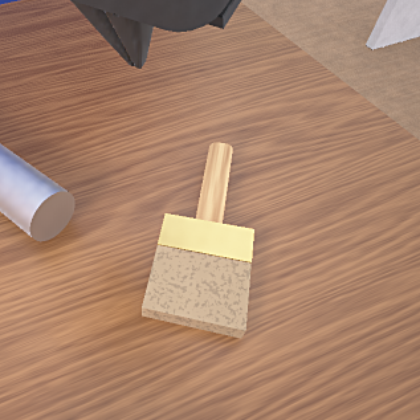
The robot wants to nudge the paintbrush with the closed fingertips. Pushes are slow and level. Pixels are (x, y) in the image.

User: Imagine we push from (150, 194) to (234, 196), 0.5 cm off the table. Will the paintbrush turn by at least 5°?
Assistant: Yes
